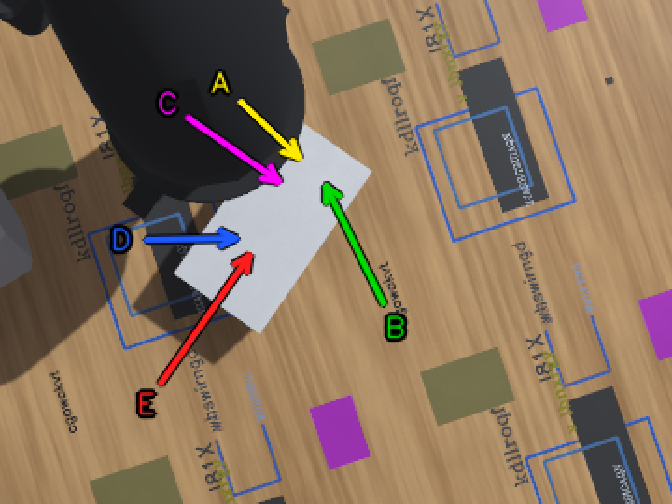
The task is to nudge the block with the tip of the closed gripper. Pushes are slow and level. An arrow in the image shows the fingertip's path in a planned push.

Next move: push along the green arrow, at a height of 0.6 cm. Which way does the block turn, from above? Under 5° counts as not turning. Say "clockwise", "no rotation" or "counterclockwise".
counterclockwise

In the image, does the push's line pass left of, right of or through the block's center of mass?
Right of it

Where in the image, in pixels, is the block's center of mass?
[272, 220]

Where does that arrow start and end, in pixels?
From [383, 303] to [326, 185]
